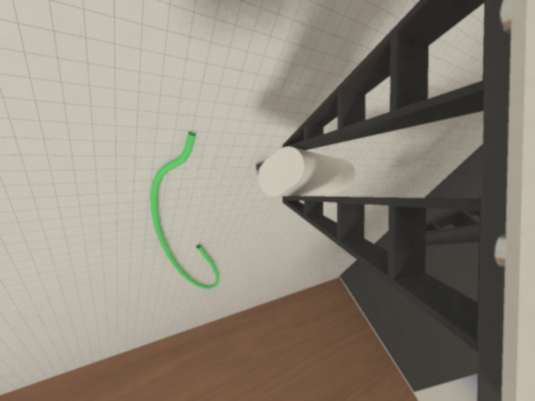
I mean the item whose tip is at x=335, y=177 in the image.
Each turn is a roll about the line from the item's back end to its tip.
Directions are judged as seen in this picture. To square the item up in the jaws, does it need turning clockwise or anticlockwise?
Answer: Clockwise
